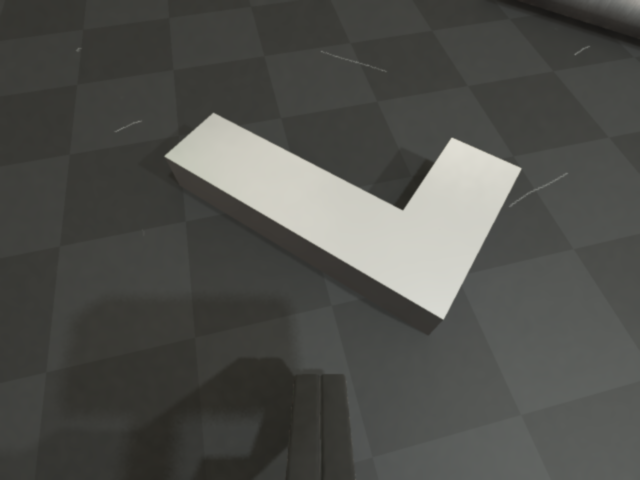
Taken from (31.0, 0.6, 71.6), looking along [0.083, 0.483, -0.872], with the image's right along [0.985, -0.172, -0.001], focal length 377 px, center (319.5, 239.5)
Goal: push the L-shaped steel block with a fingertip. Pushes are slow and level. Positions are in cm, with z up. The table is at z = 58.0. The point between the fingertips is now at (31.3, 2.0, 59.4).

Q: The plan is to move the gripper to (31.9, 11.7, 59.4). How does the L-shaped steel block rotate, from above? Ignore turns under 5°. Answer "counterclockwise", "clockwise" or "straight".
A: clockwise
